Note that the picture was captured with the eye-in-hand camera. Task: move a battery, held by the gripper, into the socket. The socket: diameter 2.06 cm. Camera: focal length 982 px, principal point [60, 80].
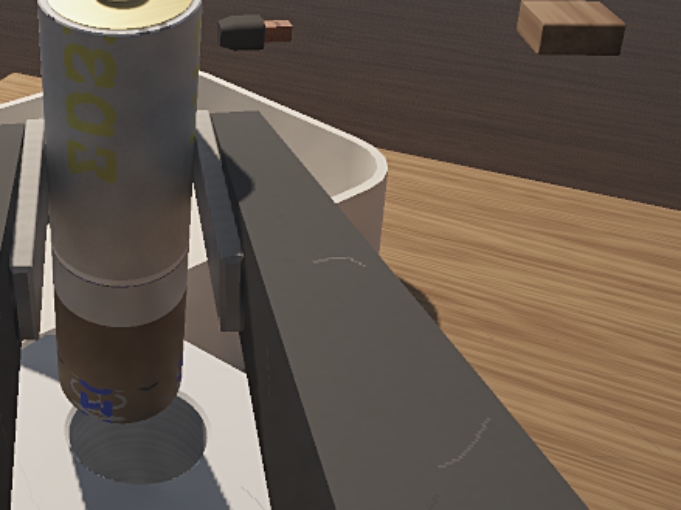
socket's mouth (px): [137, 428]
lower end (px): [119, 372]
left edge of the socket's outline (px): [68, 427]
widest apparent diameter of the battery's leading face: 123 px
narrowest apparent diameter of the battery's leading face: 100 px
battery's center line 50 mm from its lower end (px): [119, 99]
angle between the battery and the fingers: 81°
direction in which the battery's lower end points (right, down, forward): [0.03, 0.82, 0.57]
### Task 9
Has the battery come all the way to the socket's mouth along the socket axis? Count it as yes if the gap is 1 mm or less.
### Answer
no
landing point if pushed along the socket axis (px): [120, 415]
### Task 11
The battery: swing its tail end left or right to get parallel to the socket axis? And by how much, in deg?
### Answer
left, 1°
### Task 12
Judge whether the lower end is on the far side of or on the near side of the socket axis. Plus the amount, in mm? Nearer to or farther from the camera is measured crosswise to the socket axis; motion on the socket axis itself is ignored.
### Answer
far side, 2.7 mm
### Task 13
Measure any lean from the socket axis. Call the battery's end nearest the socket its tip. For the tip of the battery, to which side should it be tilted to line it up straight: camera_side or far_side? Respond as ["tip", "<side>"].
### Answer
["tip", "camera_side"]
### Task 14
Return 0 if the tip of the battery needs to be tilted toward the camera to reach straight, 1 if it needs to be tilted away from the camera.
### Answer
0
